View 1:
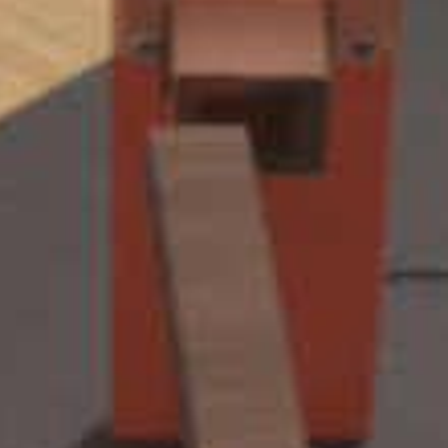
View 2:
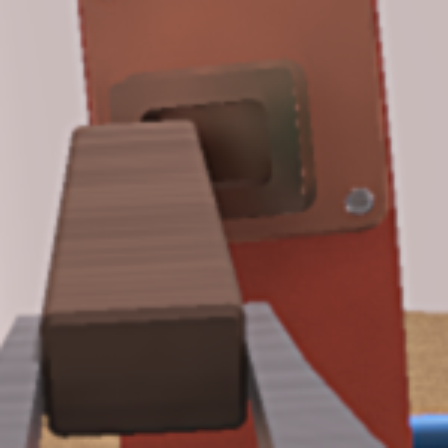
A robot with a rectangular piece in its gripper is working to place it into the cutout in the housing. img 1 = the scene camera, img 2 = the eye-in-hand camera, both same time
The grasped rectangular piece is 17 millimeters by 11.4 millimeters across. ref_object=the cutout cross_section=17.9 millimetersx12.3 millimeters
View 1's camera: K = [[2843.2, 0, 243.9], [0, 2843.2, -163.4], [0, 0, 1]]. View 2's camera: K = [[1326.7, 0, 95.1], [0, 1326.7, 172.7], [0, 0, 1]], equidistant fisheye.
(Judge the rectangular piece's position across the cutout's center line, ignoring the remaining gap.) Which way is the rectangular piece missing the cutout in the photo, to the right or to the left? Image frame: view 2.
It's missing it to the left.
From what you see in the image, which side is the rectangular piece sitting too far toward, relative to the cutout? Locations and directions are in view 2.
The left
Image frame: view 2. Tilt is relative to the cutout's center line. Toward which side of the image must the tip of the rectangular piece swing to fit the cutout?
Right
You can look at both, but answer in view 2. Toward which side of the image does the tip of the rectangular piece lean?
Left
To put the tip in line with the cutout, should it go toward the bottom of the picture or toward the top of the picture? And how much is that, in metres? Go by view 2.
Up, 0.0019 m
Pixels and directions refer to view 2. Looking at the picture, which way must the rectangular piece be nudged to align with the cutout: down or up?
Up
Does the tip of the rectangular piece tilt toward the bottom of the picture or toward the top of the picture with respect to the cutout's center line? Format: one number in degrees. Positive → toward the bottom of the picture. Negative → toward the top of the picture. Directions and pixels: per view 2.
-11
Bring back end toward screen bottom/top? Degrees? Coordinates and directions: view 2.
Toward screen top, 11°
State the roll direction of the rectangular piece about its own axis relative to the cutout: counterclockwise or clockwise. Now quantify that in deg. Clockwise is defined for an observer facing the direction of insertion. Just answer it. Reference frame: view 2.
Clockwise, 3°
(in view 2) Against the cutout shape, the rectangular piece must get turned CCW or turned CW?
CCW
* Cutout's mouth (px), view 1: [250, 125]
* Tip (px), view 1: [193, 147]
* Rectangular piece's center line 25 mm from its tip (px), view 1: [213, 260]
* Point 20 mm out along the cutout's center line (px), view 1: [254, 195]
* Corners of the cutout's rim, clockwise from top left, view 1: [198, 94], [304, 95], [302, 155], [197, 154]
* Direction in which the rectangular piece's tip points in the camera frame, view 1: [-0.14, -0.65, 0.75]
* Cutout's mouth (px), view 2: [206, 147]
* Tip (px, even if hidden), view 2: [134, 162]
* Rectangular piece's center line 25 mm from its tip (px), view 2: [137, 209]
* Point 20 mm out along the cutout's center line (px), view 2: [194, 152]
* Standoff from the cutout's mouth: 0.0051 m
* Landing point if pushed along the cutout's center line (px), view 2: [139, 160]
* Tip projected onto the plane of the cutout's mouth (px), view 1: [193, 129]
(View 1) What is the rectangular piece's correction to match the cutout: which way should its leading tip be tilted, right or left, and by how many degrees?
Right, 6 degrees
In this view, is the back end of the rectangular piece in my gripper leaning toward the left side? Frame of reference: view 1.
No
